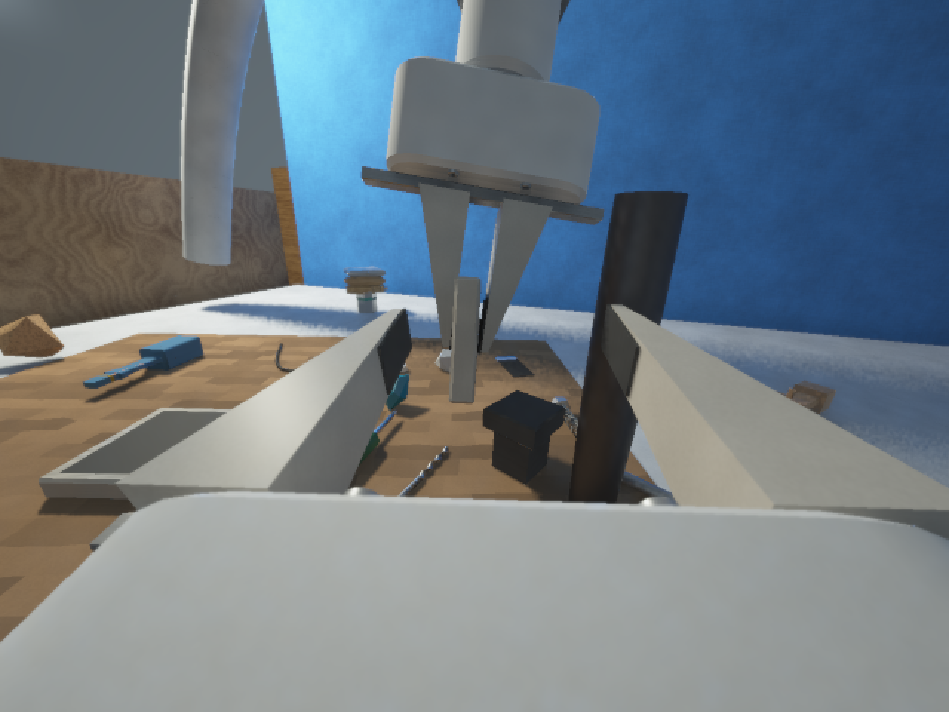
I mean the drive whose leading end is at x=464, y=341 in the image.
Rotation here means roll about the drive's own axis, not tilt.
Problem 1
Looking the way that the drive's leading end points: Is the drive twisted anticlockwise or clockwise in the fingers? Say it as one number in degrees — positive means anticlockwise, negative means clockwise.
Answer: -5
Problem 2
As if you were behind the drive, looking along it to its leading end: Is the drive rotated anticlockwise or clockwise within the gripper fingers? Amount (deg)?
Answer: 5 degrees clockwise
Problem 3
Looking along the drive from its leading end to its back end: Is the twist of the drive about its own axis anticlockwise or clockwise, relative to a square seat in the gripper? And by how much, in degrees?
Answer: 5 degrees anticlockwise
